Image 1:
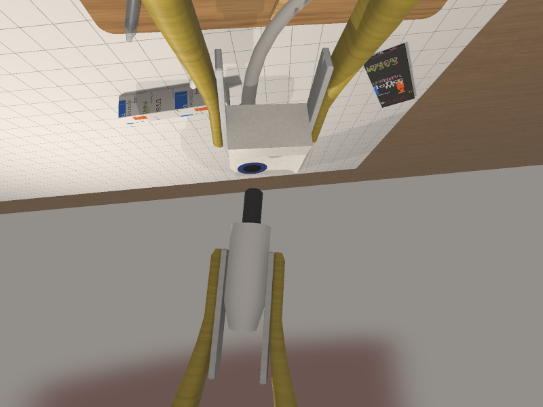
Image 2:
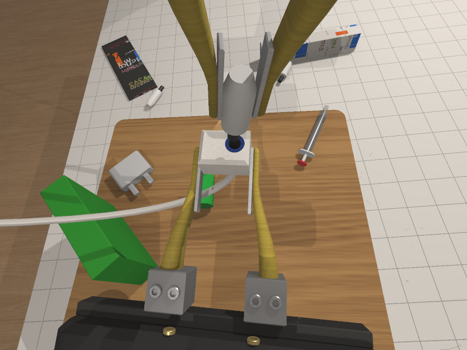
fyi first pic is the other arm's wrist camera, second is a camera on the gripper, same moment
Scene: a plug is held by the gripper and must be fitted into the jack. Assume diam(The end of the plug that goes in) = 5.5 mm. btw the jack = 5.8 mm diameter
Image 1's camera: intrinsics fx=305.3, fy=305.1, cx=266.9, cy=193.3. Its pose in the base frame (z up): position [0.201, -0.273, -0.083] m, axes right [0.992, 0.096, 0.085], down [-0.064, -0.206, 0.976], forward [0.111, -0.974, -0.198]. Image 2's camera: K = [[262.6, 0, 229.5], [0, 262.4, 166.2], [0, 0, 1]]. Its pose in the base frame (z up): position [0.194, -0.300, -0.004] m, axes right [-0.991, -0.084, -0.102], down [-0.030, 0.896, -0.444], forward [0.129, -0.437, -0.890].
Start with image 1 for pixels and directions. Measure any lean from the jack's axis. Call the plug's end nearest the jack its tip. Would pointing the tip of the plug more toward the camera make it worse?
Yes

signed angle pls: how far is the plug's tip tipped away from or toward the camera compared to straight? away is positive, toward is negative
-2°

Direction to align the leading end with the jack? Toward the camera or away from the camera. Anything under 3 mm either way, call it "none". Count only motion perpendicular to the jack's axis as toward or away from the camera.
none
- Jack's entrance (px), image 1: [252, 168]
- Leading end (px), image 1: [254, 189]
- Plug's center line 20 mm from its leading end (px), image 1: [248, 257]
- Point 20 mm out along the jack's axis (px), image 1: [257, 232]
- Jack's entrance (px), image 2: [234, 143]
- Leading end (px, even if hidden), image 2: [233, 136]
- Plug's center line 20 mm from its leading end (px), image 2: [236, 110]
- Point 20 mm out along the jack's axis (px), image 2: [230, 121]
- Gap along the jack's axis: 7.0 mm
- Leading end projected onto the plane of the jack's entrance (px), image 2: [234, 143]
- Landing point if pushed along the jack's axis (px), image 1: [252, 168]

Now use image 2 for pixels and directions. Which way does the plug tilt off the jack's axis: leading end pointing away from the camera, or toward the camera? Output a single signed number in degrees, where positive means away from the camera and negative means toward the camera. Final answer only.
-1
